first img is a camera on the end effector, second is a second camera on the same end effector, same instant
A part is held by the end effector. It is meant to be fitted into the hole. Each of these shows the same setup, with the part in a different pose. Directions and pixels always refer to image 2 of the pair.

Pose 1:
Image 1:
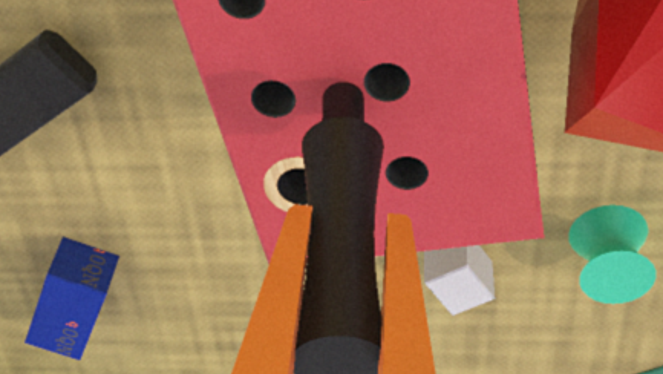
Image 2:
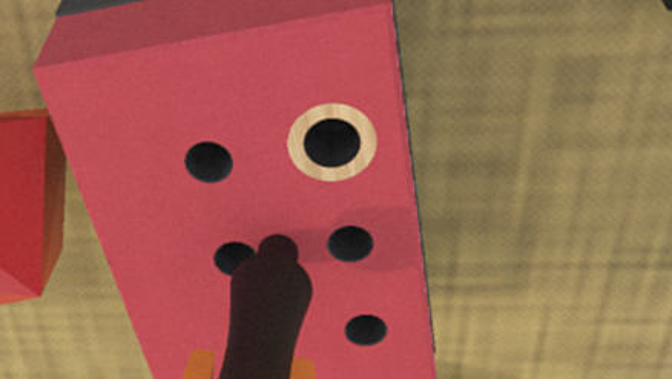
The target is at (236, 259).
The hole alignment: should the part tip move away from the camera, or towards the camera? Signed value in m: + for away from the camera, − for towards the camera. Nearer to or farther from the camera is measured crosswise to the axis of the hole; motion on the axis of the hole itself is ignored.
0.0039
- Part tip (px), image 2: (278, 251)

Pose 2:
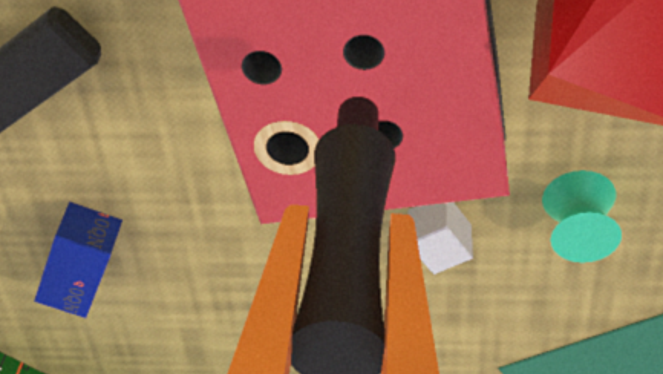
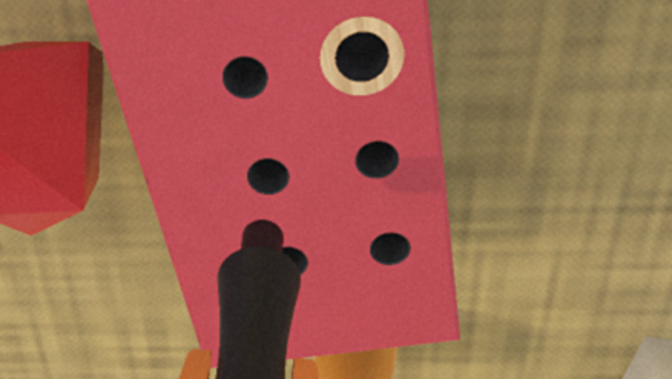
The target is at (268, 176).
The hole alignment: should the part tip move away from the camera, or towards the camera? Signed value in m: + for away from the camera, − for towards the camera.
0.0000
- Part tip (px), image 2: (262, 235)

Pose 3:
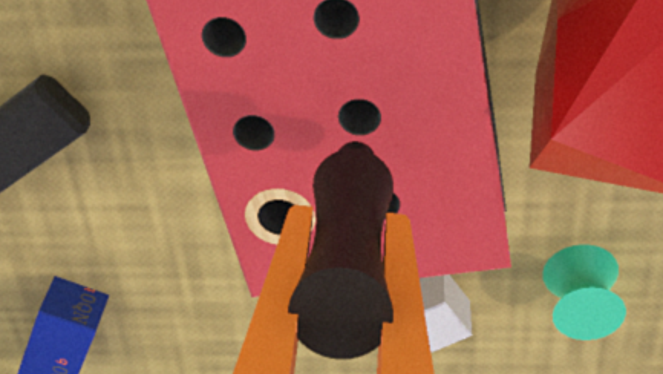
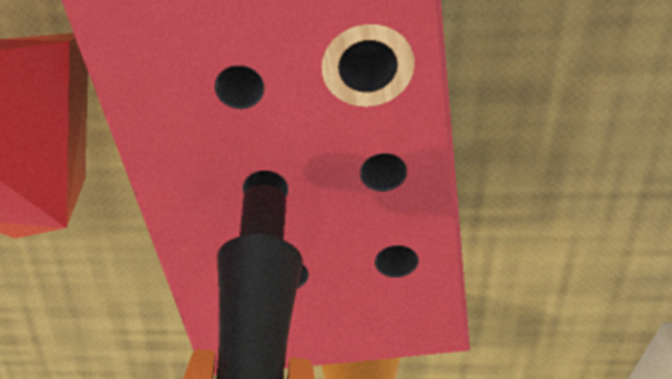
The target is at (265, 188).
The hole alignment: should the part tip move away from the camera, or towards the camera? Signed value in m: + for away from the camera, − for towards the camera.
0.0049
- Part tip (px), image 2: (264, 198)

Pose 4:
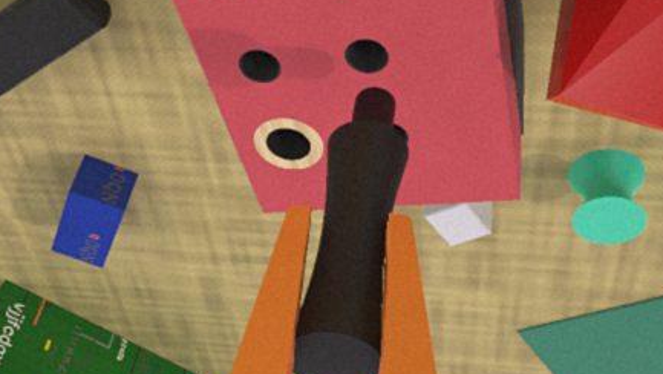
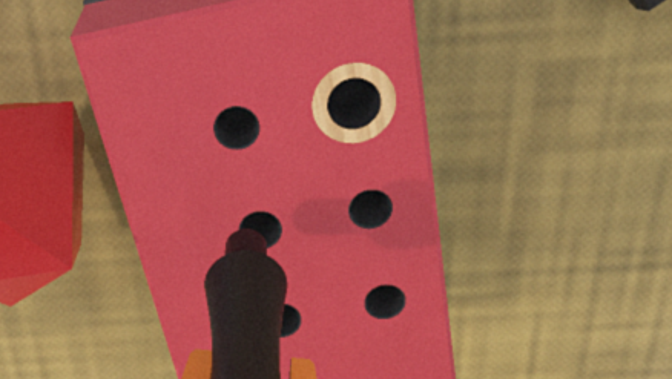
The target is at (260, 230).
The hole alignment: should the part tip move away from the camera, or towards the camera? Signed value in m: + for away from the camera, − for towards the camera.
0.0026
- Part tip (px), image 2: (245, 245)

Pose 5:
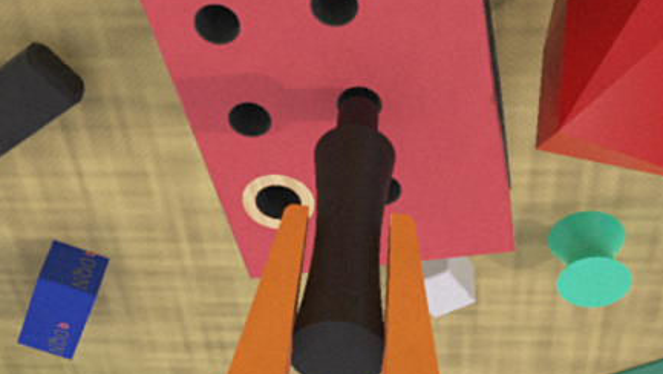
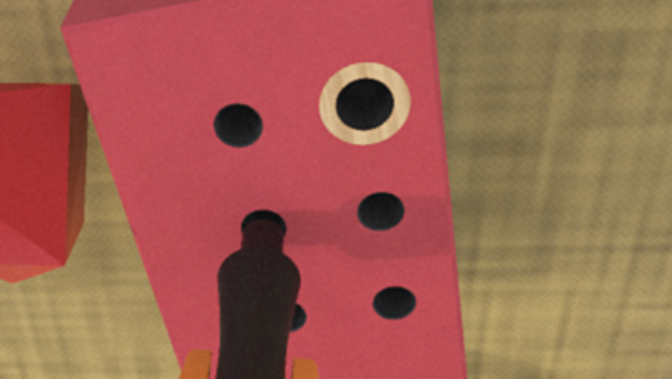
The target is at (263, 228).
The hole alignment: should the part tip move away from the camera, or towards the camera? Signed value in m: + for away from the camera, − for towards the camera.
0.0000
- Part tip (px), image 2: (262, 235)
